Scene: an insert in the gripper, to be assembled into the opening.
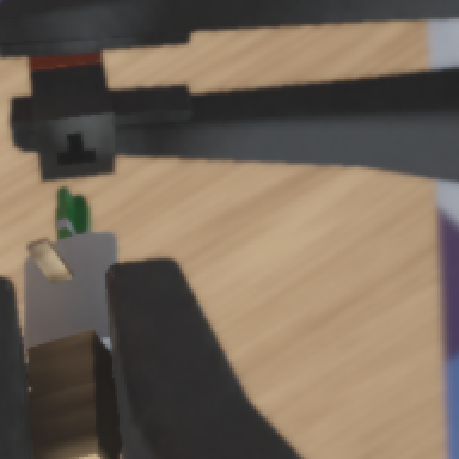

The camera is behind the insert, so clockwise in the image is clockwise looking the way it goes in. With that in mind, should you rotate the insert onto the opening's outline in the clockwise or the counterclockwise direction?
Rotate it in the clockwise direction.
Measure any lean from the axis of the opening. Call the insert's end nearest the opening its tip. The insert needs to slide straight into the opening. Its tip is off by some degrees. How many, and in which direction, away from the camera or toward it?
4 degrees, toward the camera.
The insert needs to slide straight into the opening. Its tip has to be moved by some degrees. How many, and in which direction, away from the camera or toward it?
4 degrees, away from the camera.
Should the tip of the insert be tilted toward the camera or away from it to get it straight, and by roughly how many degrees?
Away from the camera, 4°
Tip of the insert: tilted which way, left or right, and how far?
4° to the right
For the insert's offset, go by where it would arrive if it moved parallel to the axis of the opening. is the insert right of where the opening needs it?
no
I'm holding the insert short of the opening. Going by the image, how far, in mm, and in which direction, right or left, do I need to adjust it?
1.5 mm, right
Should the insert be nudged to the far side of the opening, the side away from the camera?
No
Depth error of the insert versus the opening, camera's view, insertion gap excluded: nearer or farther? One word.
farther
